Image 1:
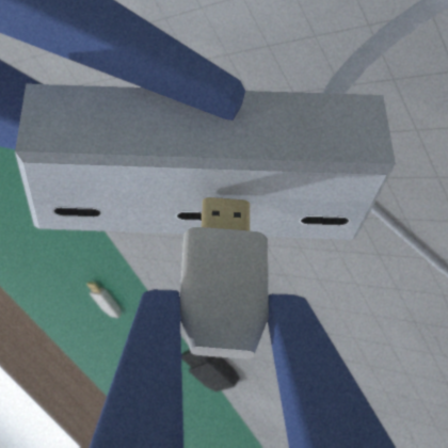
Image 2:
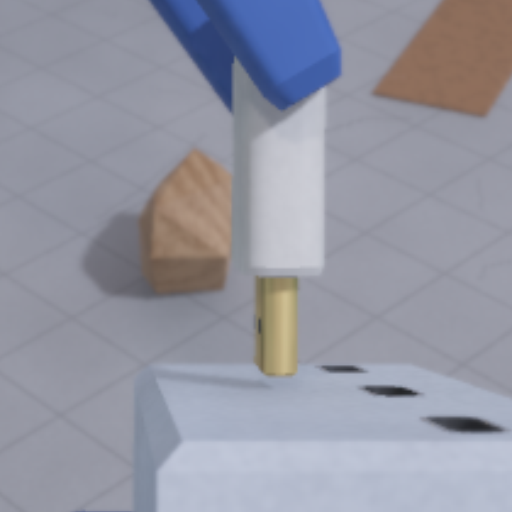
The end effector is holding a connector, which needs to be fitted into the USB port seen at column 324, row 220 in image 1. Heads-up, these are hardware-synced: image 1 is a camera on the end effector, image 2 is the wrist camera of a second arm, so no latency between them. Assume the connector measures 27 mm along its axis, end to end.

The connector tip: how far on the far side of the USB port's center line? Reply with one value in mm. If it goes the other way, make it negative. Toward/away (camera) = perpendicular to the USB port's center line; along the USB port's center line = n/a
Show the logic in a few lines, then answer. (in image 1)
Image 1: tip at (226, 201), USB port at (324, 220)
Image 2: tip at (275, 370), USB port at (341, 369)
Let g be the gap along the axis, d the offset away from image 1's camera, and s the offset to the right in image 1
s ≈ -17.1 mm
In image 1 it looks -5.0 mm out along the axis: 0.87 g + 0.49 d + 0.04 s = -5.0
In image 2 it looks -4.6 mm across the axis (right is positive): 0.94 d - 0.33 s = -4.6
Solving: g = 1.2 mm, d = -10.9 mm
=> -10.9
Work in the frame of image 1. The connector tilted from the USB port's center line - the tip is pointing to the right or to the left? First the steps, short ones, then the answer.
Tip at (226, 201)
20 mm back along its center line: (223, 307)
If it were straight, that would be at (228, 308)
The difference has a component of 5.2 px to the left
At about 6.28 px/mm, that's 5.2 / 6.28 = 0.8 mm
Its tail end leans asin(0.8 / 20) = 2° that way, so its tip points to the right
=> Right
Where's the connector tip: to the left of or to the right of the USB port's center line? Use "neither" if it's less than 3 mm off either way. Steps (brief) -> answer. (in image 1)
Tip at (226, 201), USB port at (324, 220)
Gap along the axis ≈ 1.2 mm
Pushed straight in, it lands at (225, 195)
Its miss has a component of 96.8 px to the left
Scale that way ≈ 5.66 px/mm
Offset = 96.8 / 5.66 = 17.1 mm
=> Left
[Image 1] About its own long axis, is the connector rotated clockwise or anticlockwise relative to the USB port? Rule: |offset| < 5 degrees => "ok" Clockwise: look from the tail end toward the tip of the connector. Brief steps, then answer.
Across its tip, its midline runs from (202, 199) to (249, 203)
Matched to the USB port, that would run from (202, 199) to (249, 203)
So it's rolled about 0°
=> ok
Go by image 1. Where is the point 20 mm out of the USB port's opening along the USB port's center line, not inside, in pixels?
(336, 323)
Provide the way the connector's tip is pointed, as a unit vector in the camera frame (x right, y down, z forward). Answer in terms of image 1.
[0.08, -0.84, 0.53]
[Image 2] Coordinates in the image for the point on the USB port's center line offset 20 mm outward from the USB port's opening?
(342, 125)
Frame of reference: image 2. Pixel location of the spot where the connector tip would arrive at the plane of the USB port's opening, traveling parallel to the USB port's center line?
(275, 387)
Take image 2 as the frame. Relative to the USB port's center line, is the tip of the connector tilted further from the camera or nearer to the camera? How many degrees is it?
Further, 2 degrees
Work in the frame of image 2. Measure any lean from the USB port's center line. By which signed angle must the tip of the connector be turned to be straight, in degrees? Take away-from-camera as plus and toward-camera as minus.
-2°
